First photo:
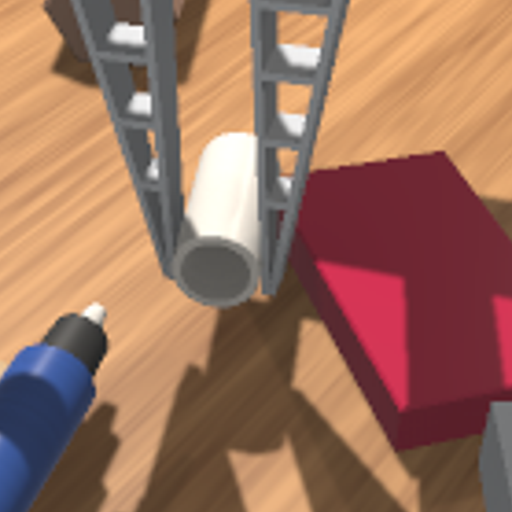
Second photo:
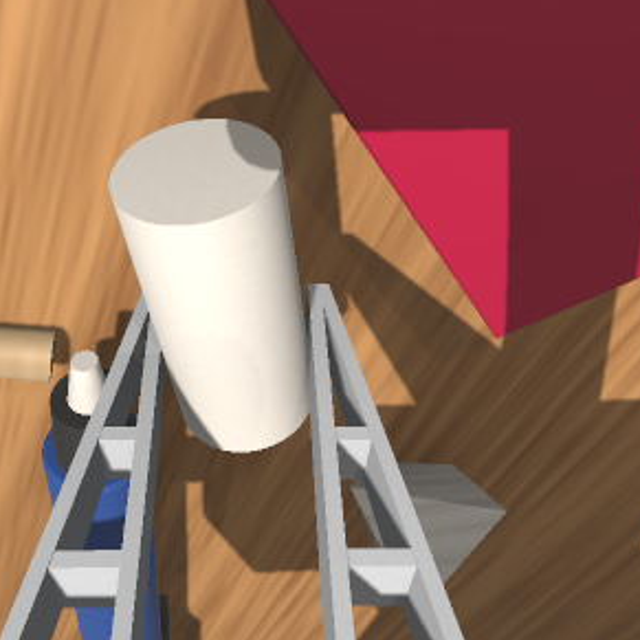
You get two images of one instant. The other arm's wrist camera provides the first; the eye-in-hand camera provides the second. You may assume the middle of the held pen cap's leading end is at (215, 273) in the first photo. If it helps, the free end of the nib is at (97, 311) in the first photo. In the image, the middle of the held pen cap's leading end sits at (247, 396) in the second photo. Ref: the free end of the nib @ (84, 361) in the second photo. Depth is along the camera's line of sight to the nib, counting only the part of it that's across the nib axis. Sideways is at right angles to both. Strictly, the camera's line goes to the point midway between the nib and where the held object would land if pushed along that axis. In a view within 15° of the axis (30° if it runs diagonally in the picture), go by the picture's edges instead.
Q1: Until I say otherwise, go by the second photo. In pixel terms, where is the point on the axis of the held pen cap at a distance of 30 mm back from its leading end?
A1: (204, 209)

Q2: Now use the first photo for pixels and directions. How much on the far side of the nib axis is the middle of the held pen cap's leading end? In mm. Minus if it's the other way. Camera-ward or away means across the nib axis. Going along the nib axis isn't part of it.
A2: -18.4

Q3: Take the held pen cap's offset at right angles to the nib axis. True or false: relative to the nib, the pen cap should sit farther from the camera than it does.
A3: True

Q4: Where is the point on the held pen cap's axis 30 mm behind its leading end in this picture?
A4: (237, 182)

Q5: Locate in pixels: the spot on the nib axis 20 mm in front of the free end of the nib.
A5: (136, 250)

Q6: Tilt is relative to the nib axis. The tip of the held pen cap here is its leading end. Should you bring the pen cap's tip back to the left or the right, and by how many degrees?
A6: The left, 9°

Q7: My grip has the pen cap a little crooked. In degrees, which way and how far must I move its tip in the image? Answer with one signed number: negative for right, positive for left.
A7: 9°

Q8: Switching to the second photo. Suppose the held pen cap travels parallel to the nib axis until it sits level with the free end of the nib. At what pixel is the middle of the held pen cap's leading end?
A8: (245, 423)

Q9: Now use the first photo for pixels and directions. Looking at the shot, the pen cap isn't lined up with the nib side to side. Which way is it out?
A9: Right

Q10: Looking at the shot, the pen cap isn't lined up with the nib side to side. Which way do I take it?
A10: Left

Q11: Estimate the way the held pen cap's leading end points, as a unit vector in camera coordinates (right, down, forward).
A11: [-0.12, 0.64, -0.76]

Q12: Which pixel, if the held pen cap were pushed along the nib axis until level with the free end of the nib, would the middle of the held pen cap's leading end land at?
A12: (205, 291)

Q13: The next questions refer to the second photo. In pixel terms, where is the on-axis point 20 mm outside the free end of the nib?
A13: (69, 251)

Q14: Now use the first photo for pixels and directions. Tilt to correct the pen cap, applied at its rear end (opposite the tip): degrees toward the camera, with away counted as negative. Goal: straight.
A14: 5°

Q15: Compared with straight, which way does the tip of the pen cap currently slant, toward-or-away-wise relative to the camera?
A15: Toward the camera

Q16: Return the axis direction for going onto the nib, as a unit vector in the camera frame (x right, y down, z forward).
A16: [-0.30, 0.62, -0.73]

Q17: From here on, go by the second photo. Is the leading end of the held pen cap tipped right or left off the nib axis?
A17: right

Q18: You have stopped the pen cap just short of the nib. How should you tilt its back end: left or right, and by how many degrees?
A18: Right, 11°
